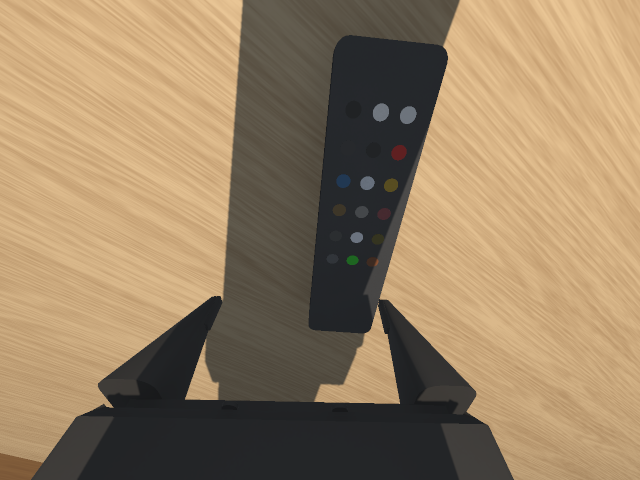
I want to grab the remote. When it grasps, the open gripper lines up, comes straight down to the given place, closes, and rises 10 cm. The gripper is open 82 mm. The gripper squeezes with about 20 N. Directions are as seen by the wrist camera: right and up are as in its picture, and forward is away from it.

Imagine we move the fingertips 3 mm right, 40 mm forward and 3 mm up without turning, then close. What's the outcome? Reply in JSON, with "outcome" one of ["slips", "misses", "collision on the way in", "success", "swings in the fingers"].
{"outcome": "collision on the way in"}

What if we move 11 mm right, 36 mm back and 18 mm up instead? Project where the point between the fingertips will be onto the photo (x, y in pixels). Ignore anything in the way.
[321, 274]

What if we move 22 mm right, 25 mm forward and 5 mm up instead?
[339, 283]

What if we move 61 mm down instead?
[300, 416]
